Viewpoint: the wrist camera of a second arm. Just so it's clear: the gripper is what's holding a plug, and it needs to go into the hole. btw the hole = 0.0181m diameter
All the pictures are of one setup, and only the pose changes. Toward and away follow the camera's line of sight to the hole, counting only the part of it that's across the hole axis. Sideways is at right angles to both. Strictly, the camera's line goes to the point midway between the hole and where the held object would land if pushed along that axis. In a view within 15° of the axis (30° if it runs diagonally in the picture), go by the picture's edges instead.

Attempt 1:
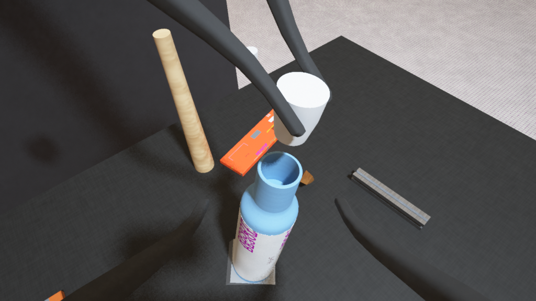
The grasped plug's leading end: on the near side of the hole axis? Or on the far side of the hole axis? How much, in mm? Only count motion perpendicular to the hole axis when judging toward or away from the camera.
0.0 mm
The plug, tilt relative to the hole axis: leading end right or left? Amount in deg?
0°
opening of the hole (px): (280,168)

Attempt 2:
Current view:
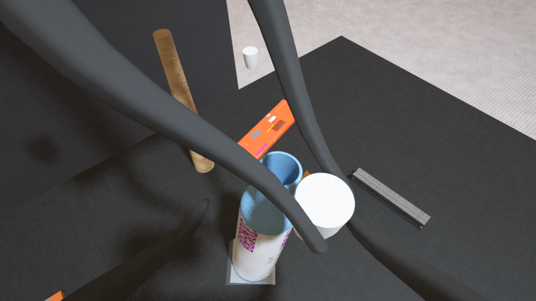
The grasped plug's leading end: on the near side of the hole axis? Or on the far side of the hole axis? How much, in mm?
near side, 27.1 mm
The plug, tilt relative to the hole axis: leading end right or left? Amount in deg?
right, 1°
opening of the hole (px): (280,168)

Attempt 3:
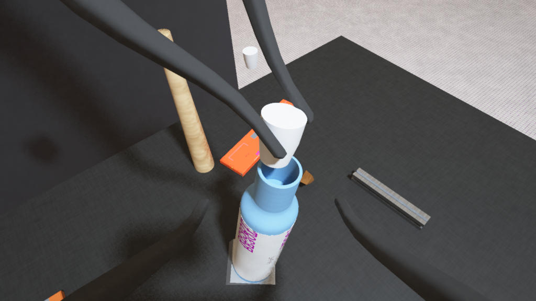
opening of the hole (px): (280,168)

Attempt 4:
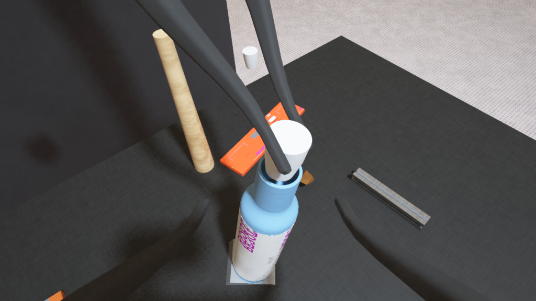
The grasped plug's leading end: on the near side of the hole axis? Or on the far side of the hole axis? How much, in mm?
near side, 0.3 mm
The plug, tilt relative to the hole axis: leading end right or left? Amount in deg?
0°
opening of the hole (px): (280,168)

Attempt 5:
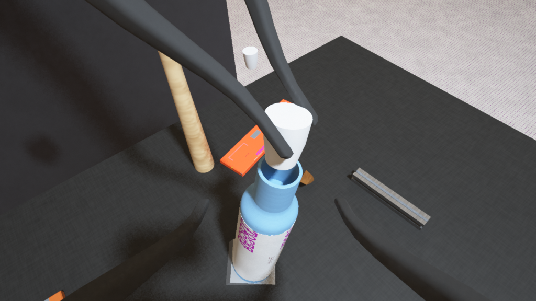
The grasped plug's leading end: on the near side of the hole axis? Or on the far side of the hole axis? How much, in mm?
near side, 2.7 mm
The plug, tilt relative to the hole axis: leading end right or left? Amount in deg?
right, 4°
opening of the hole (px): (280,168)

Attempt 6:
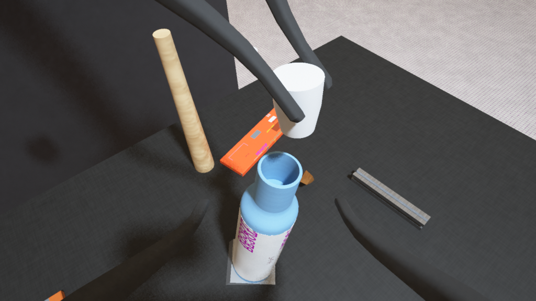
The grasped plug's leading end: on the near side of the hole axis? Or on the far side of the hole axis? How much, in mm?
far side, 1.1 mm
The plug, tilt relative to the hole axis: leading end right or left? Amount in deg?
right, 13°
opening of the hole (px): (280,168)
